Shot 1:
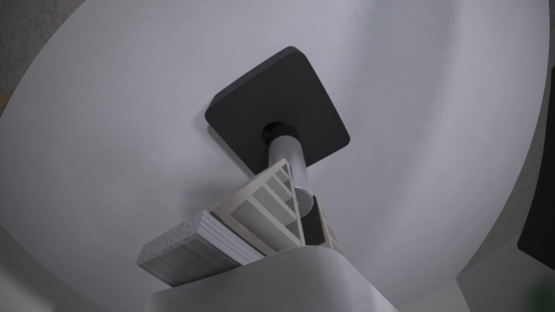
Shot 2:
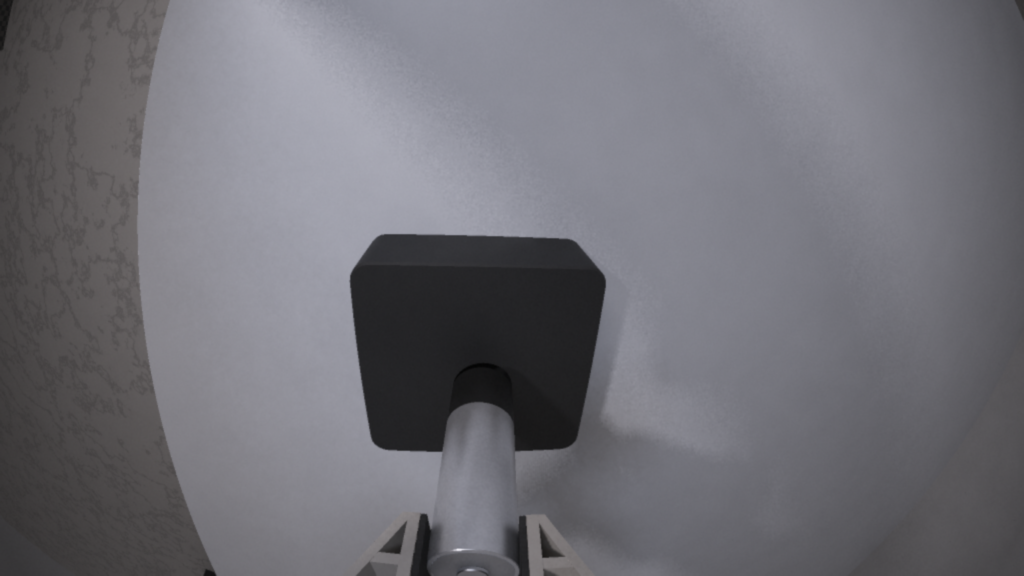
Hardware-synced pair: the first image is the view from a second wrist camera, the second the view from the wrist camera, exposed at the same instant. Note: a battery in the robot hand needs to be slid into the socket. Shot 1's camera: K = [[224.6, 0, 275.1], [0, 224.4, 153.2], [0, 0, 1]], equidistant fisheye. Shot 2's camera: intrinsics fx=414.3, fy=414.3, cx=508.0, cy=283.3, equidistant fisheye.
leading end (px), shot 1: (284, 137)
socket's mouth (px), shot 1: (276, 135)
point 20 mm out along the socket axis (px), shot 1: (277, 149)
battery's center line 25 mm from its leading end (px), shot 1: (285, 154)
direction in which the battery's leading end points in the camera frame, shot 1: [-0.01, -0.50, 0.87]
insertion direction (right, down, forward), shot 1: [-0.06, -0.55, 0.83]
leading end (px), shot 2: (482, 391)
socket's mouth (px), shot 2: (482, 387)
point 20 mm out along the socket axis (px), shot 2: (485, 421)
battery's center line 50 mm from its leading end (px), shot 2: (476, 506)
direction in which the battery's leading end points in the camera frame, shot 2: [-0.02, -0.38, 0.92]
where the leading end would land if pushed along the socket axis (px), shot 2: (481, 373)
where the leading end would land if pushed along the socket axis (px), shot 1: (282, 130)
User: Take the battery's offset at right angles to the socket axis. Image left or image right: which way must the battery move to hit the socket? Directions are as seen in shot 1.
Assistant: Image left
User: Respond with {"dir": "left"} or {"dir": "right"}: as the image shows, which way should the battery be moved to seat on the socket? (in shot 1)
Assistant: {"dir": "left"}
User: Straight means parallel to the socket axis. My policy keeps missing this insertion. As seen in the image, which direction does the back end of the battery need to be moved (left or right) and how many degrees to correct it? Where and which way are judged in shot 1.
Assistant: Right, 2 degrees
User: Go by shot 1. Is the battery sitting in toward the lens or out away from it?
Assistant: in
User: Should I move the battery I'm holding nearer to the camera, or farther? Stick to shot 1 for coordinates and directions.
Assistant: I should move it farther.
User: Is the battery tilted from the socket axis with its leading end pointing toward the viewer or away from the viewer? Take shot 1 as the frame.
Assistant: away
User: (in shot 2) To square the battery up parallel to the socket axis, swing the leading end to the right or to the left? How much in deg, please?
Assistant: left, 5°
